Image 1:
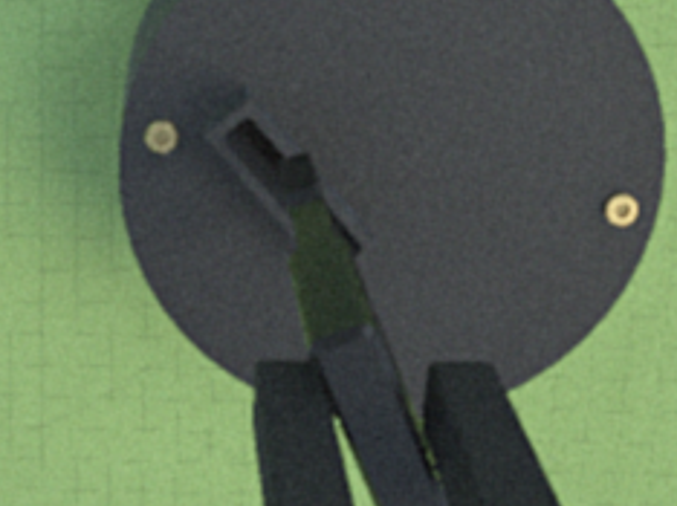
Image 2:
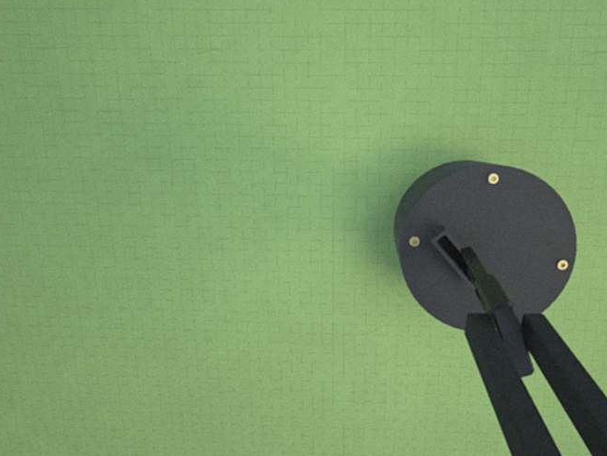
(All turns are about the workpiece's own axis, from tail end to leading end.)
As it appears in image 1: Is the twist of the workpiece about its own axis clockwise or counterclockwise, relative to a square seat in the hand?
Counterclockwise
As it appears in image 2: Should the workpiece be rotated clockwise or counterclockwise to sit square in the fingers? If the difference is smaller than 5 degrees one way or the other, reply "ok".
Clockwise
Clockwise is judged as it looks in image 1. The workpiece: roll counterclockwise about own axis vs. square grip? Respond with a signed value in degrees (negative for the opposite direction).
22
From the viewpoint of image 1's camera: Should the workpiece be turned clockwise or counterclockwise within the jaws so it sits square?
Clockwise
